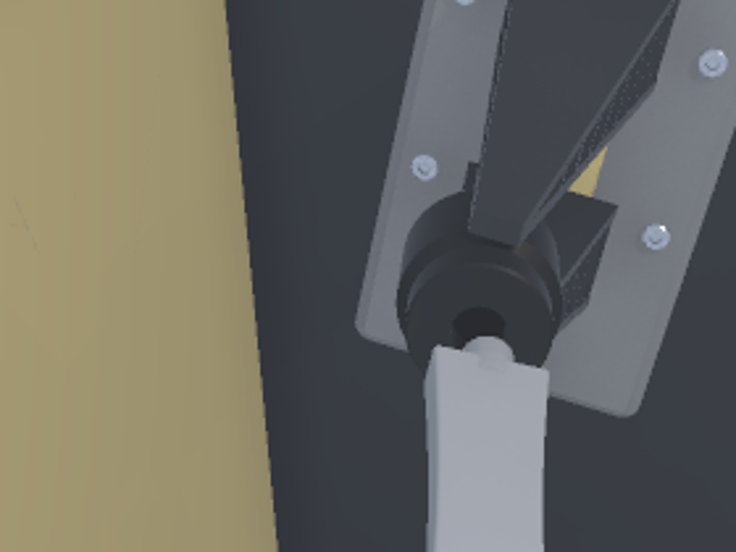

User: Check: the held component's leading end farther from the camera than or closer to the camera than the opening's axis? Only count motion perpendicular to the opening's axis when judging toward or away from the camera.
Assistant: closer
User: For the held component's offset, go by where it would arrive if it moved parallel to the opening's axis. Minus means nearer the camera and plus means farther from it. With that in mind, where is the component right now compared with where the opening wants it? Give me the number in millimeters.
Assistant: -1.7 mm
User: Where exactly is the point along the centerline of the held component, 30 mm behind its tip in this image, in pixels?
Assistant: [485, 498]
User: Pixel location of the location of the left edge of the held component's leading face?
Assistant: [459, 358]
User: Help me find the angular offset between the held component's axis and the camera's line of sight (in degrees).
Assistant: 27°
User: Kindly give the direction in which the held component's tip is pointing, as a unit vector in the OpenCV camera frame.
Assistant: [0.00, -0.43, 0.90]
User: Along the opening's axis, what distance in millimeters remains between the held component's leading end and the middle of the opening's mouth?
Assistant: 10.4 mm
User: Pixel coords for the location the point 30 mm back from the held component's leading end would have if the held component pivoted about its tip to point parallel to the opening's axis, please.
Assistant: [486, 498]
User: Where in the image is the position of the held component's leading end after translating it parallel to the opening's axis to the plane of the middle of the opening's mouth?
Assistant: [487, 321]
